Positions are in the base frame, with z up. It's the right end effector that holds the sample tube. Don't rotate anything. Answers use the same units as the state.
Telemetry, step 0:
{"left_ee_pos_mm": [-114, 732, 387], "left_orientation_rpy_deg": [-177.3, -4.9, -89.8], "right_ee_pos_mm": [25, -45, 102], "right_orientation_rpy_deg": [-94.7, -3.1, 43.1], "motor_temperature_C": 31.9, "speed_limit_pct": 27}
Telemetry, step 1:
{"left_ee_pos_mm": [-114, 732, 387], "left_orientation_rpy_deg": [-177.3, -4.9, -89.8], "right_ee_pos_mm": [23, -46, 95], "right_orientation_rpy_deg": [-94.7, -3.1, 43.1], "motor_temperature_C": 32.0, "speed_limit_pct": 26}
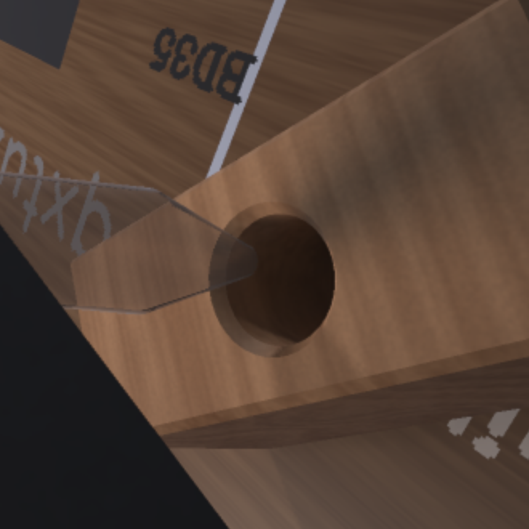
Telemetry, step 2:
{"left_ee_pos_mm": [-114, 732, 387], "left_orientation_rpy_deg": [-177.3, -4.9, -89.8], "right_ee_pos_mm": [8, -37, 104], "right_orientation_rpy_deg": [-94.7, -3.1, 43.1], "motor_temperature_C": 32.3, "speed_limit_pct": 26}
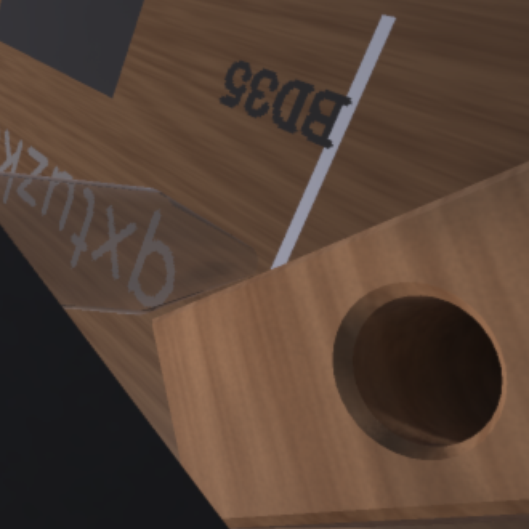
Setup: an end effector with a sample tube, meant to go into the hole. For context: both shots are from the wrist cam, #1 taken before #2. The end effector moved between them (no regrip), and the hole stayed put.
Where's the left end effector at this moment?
[-114, 732, 387]
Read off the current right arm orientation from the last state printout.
[-94.7, -3.1, 43.1]
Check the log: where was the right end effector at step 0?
[25, -45, 102]
